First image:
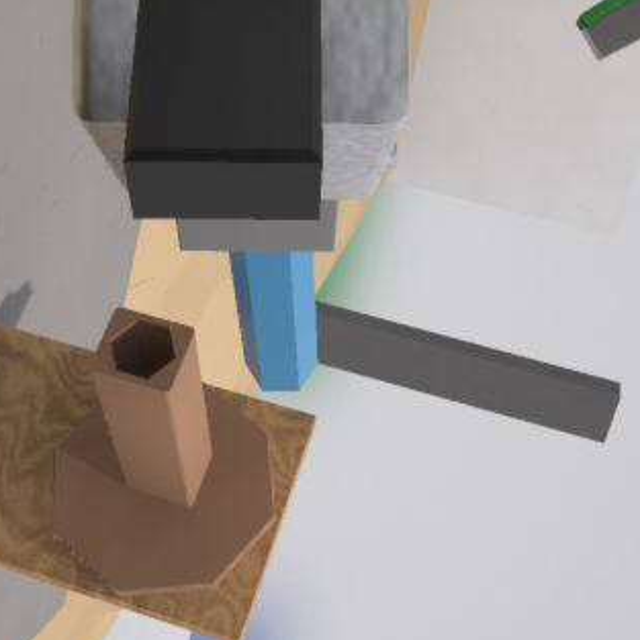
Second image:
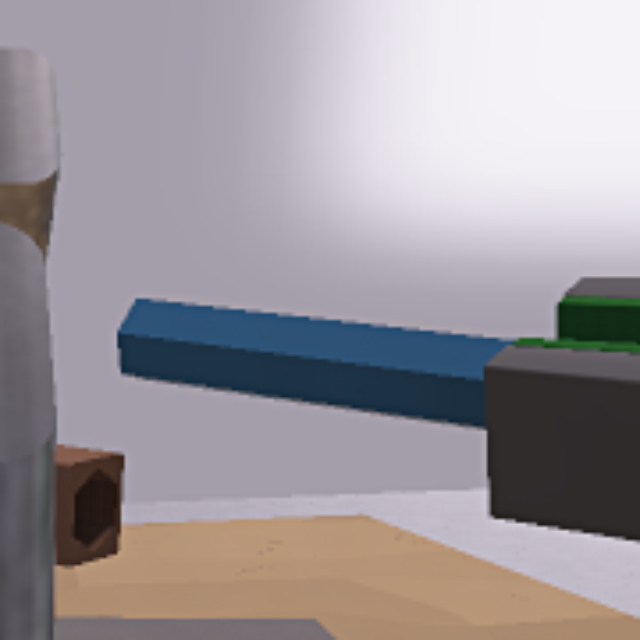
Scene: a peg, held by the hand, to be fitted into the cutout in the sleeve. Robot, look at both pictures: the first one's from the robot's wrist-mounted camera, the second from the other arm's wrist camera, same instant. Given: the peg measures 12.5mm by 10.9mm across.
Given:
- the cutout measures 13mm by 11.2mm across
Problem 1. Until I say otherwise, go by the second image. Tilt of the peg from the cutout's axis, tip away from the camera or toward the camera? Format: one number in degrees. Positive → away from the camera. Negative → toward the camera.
0
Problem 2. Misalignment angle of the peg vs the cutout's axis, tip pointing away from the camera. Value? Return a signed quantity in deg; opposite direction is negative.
0
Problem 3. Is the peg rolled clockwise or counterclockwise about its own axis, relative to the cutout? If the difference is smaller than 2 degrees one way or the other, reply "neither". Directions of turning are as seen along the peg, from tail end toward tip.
Counterclockwise
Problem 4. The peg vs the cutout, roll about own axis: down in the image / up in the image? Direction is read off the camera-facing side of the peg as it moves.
Down
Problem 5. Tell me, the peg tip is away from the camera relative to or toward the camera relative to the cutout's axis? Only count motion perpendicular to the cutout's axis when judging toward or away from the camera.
Toward
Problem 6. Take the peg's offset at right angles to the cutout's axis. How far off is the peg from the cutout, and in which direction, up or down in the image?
25 mm up
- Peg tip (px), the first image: (281, 363)
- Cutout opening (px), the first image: (142, 348)
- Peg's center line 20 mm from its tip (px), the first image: (275, 302)
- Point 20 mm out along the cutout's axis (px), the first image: (129, 291)
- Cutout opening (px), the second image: (95, 509)
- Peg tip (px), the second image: (139, 339)
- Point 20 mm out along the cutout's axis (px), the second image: (214, 529)
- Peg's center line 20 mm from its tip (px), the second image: (266, 355)
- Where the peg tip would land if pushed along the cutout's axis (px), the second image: (99, 335)
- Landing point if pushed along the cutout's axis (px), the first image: (281, 381)
